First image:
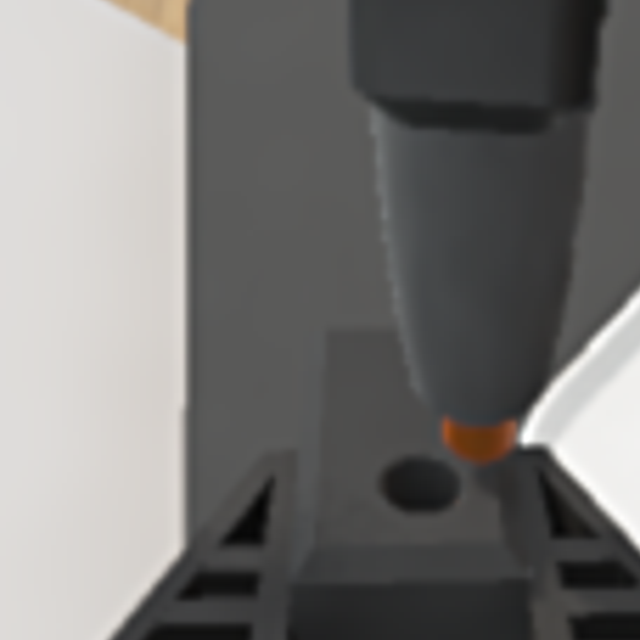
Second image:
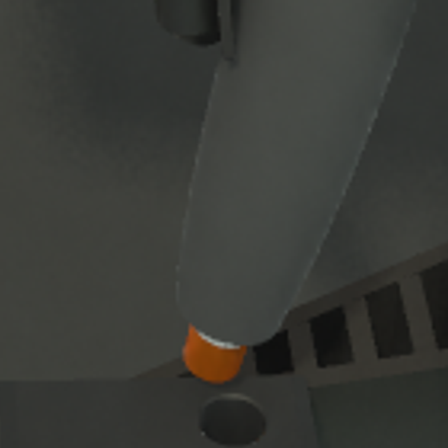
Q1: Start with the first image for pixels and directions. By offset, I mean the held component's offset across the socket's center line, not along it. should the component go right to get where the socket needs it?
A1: no
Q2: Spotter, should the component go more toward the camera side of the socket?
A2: Yes
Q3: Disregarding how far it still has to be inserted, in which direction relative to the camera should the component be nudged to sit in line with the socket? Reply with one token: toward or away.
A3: toward
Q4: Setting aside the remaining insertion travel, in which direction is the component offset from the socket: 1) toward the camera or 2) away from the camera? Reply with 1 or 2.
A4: 2
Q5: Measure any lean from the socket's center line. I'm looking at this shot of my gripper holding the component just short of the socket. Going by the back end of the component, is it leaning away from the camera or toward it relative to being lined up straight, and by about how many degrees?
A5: Toward the camera, 11°
